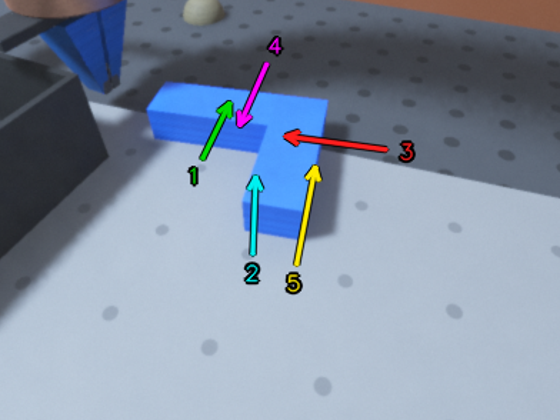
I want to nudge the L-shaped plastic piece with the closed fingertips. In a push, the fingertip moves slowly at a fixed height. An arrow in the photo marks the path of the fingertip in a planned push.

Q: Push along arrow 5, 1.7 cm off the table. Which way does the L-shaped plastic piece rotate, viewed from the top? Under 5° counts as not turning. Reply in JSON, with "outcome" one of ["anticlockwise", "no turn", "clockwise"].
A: {"outcome": "anticlockwise"}
